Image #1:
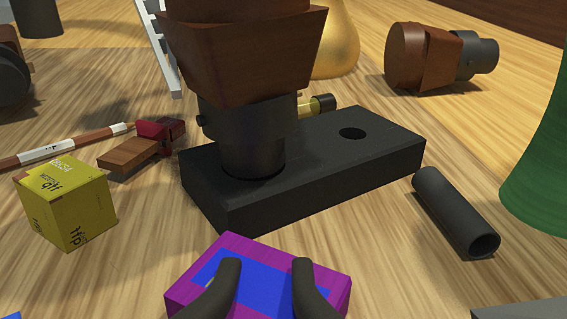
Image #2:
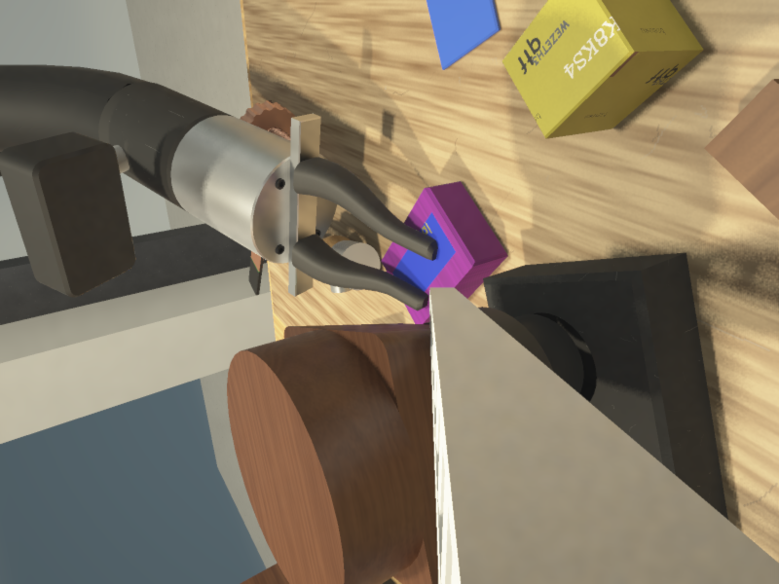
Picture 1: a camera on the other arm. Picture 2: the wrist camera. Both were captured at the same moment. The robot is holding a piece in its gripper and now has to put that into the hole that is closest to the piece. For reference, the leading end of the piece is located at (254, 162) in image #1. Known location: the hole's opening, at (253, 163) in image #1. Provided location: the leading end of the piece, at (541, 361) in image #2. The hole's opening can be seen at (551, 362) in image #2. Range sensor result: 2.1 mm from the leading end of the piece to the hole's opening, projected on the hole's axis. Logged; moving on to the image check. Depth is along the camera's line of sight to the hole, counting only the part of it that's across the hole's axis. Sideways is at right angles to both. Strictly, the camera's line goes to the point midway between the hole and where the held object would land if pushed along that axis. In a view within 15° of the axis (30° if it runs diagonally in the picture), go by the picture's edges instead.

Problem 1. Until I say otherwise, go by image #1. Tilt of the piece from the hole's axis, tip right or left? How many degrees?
4 degrees right

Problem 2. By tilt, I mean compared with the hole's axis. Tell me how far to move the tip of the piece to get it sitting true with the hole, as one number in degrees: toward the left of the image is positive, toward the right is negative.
4°

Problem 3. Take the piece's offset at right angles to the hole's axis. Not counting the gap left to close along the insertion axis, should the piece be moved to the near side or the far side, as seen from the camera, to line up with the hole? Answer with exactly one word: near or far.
far

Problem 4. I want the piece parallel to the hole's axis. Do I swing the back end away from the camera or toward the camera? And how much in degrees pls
2 degrees toward

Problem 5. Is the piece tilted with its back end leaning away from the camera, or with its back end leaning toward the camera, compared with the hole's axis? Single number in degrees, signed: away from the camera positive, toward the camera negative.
2
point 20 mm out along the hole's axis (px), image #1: (252, 128)
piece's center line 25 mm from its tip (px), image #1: (249, 116)
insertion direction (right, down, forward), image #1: [-0.02, 0.86, 0.51]
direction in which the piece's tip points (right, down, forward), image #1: [0.04, 0.87, 0.49]
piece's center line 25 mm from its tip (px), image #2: (485, 386)
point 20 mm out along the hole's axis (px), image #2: (506, 383)
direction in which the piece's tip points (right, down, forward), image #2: [0.81, -0.21, 0.55]
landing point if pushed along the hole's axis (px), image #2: (546, 359)
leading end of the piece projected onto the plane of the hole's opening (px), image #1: (254, 166)

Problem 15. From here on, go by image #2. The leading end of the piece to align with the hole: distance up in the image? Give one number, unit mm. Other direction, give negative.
-1.5
